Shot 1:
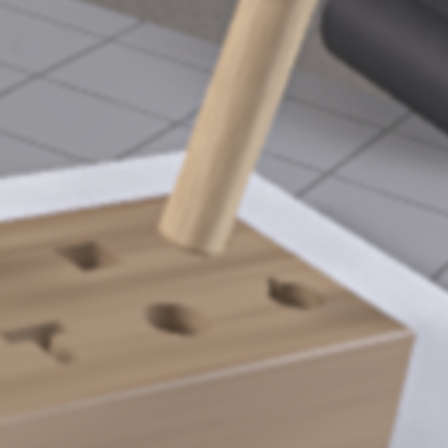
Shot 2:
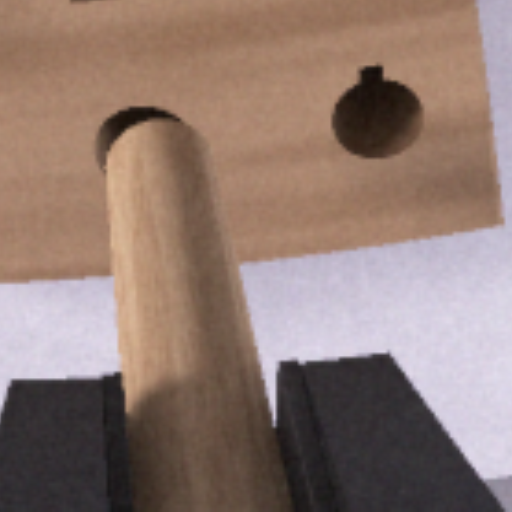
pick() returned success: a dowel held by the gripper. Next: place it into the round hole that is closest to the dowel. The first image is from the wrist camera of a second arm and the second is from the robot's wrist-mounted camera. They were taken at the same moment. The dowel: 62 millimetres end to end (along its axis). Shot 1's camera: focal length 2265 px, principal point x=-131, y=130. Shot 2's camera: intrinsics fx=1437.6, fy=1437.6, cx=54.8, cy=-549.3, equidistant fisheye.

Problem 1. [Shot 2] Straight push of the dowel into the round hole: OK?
No. Tilt the dowel's rear end 10.1 degrees to the left and 2.3 degrees away from the viewer, pivoting on its tip. Shift the dowel 1.6 mm to the left and 4.8 mm away from the viewer. Then slide it straight in.
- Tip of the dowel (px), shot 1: x=188, y=244
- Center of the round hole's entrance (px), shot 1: x=176, y=318
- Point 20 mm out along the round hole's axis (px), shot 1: x=200, y=195
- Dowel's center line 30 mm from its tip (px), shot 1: x=257, y=56
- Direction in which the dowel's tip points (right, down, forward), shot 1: [-0.28, 0.91, 0.31]
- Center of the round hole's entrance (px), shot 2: x=145, y=150
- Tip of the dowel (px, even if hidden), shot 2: x=159, y=160
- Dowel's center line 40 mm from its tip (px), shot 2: x=198, y=423
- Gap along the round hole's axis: 9.9 mm
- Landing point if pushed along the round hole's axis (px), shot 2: x=170, y=114
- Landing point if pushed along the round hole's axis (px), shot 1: x=177, y=304
